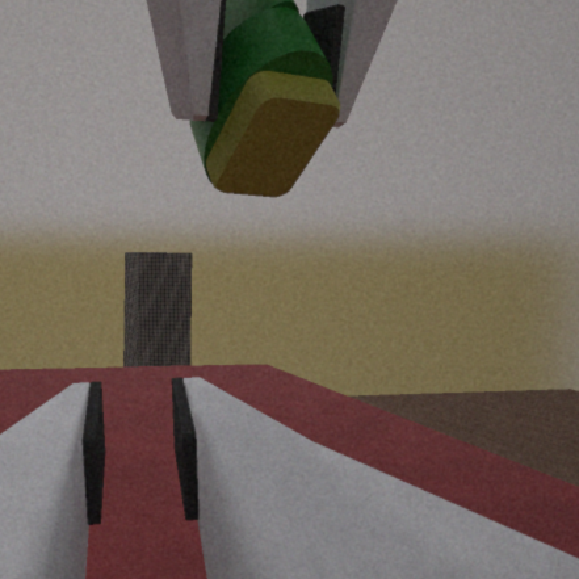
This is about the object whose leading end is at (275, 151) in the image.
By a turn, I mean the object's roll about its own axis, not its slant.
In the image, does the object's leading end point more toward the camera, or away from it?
toward
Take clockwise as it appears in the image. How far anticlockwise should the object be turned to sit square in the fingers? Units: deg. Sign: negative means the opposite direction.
+5
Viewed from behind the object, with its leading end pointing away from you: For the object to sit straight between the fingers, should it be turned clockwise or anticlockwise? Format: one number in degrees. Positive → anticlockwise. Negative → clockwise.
-5
